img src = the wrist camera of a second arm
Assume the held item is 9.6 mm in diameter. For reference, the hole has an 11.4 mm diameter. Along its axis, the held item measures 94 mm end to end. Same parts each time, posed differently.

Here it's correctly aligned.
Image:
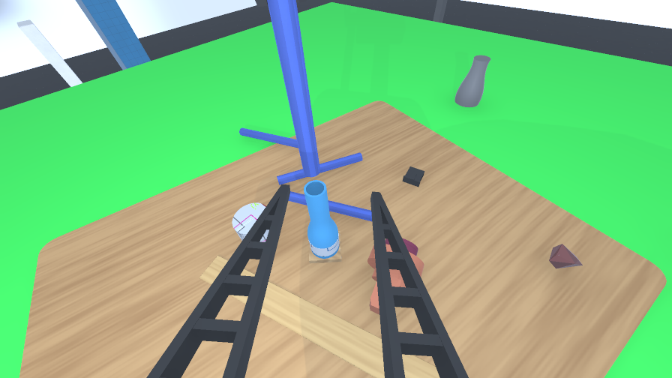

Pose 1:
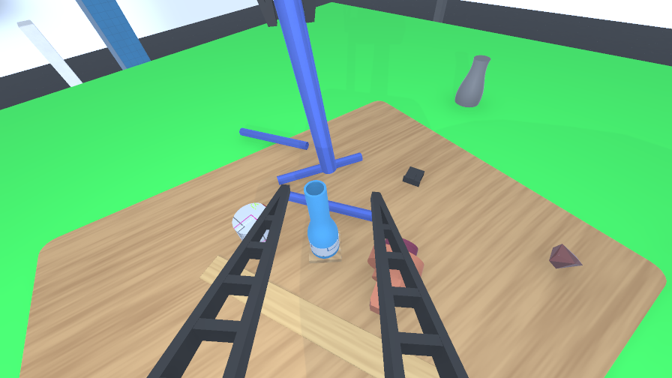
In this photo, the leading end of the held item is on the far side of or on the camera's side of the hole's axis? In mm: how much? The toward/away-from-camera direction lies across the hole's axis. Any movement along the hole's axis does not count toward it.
Far side, 8 mm
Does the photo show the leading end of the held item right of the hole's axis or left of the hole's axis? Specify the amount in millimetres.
Right, 10 mm

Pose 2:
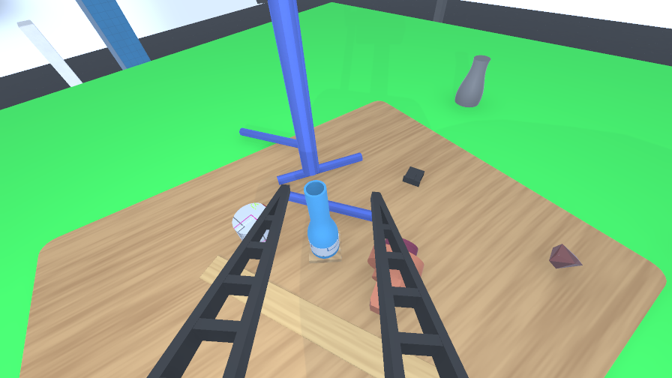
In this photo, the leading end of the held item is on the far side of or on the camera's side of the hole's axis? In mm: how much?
0 mm
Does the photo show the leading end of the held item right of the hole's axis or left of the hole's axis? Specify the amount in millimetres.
0 mm

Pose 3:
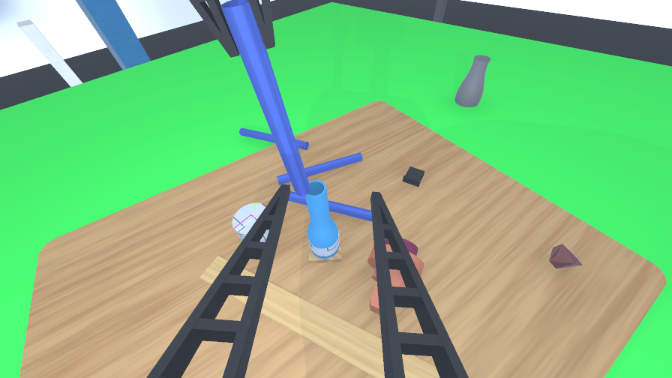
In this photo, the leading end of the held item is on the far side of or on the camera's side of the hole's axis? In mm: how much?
Camera's side, 2 mm
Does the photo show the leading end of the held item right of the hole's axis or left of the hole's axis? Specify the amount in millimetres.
Left, 7 mm

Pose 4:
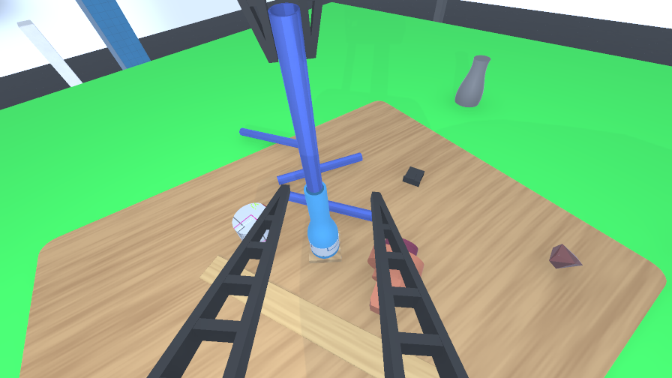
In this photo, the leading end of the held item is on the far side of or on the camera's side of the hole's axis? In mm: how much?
0 mm
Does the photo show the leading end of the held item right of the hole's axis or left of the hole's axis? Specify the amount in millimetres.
0 mm

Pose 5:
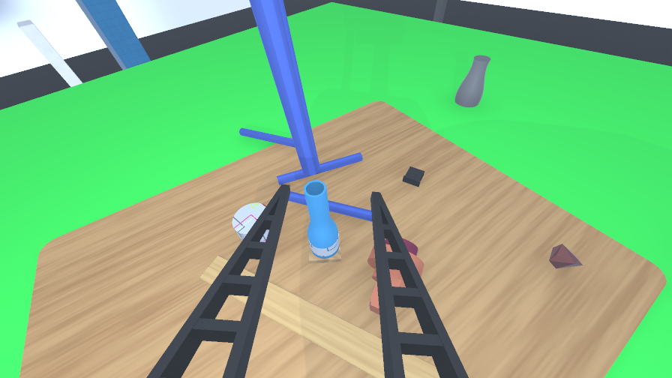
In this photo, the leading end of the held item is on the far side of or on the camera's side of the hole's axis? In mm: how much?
Camera's side, 6 mm

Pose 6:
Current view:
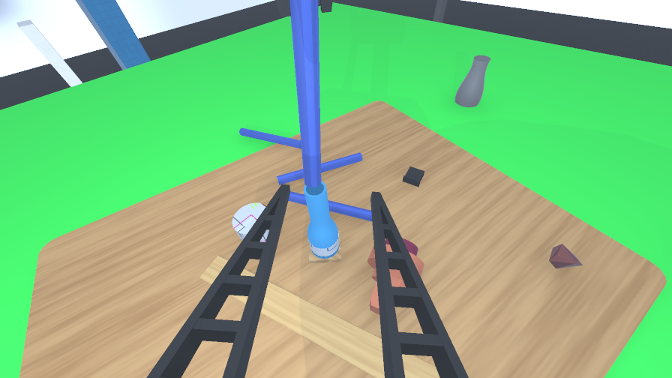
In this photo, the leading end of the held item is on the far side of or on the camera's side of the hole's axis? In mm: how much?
Camera's side, 6 mm
